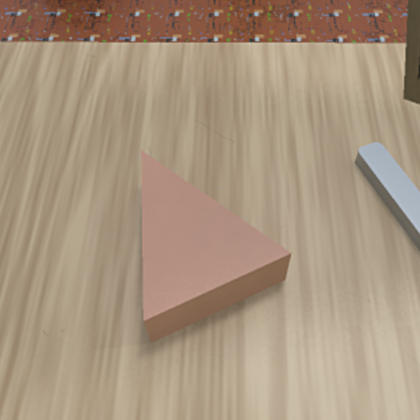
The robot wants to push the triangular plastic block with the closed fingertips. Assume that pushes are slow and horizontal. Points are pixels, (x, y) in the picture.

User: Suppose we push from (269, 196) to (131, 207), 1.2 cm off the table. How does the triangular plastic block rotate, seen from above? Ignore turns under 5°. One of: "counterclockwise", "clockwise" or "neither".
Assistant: counterclockwise
